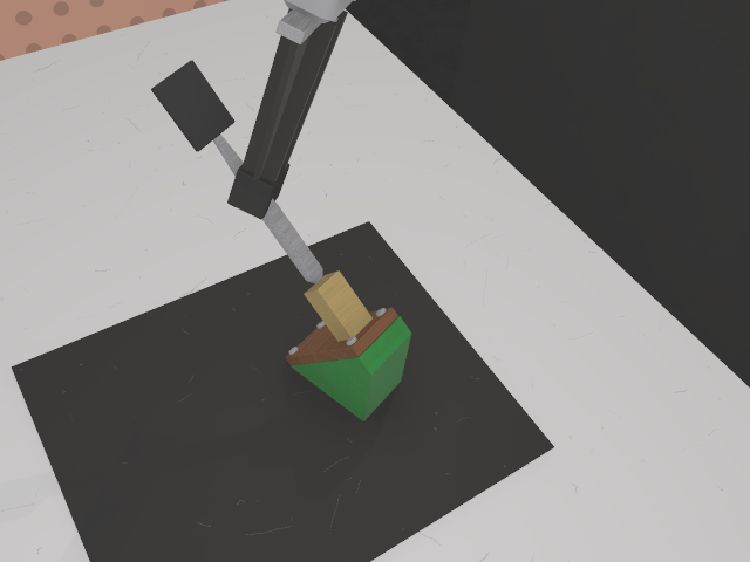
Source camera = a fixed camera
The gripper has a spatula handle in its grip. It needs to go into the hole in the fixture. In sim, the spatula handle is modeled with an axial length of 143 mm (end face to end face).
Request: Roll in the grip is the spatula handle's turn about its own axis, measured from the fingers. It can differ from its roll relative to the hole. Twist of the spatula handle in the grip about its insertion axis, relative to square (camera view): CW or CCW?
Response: CW
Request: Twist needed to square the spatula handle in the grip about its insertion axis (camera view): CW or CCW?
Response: CCW
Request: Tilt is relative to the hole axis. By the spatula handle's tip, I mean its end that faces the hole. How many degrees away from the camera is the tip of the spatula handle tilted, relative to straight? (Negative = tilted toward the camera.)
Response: 10.2°
